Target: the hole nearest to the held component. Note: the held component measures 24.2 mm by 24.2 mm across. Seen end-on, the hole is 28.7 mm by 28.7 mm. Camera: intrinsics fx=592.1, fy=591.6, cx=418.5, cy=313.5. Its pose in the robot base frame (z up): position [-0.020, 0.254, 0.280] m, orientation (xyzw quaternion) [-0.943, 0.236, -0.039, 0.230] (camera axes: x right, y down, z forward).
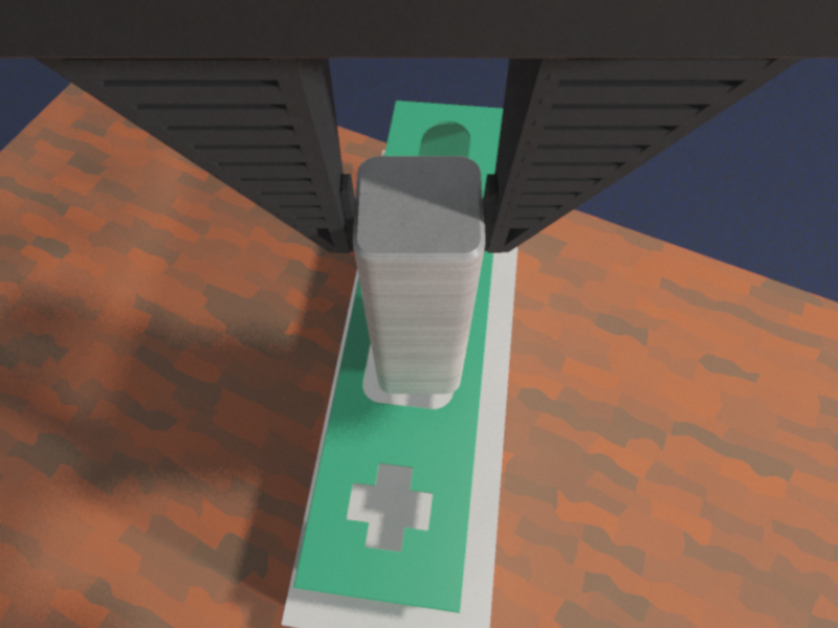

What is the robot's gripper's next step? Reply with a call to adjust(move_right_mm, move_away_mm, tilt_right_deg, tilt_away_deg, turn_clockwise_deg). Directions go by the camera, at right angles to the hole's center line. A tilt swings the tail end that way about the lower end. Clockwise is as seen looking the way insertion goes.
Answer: adjust(-2.5, 2.8, -2, 0, 8)
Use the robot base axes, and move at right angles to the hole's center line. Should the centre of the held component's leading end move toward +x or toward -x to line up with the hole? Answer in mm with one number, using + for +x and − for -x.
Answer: -1.3
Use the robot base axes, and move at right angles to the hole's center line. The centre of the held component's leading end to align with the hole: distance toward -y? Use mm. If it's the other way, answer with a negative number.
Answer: -3.6
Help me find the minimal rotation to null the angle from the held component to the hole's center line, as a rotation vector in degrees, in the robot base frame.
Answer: [-1, -2, 0]
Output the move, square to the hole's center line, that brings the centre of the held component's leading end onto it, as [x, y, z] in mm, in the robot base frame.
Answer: [-1.3, 3.6, 0.0]
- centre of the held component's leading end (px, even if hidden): (418, 356)
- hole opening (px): (411, 362)
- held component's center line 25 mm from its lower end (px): (418, 319)
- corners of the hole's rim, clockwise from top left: (374, 318), (460, 327), (451, 411), (359, 400)
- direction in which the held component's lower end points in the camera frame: [0.00, 0.45, 0.89]
